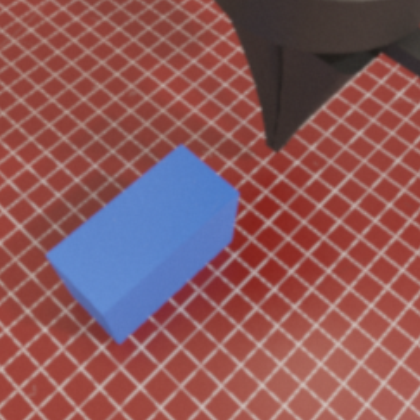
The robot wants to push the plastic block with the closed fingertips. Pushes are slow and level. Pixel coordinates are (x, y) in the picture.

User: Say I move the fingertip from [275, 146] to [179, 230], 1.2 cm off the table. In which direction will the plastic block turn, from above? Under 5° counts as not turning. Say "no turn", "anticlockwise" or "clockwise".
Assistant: no turn
